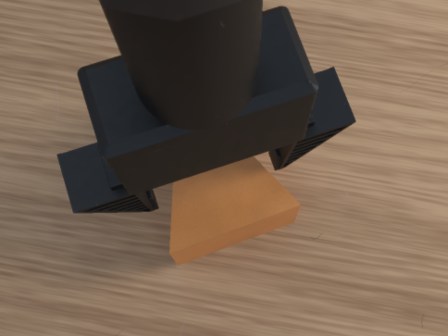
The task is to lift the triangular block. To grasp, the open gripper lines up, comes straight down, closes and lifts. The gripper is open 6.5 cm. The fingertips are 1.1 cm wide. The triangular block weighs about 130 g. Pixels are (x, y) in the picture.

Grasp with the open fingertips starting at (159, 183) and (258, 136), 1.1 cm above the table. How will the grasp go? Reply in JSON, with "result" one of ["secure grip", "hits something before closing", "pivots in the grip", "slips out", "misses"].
{"result": "secure grip"}
